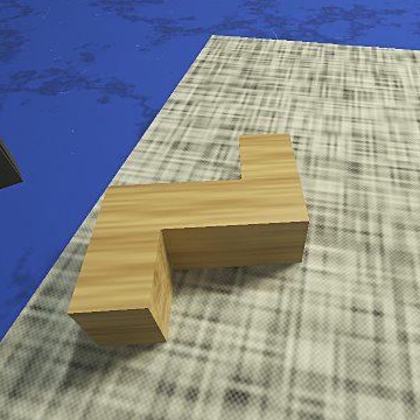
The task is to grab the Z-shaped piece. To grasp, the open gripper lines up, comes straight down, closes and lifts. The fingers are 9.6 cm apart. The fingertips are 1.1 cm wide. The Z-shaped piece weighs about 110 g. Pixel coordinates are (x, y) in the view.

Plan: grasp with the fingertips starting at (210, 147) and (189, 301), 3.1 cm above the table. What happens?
It's held firmly, and lifts cleanly.
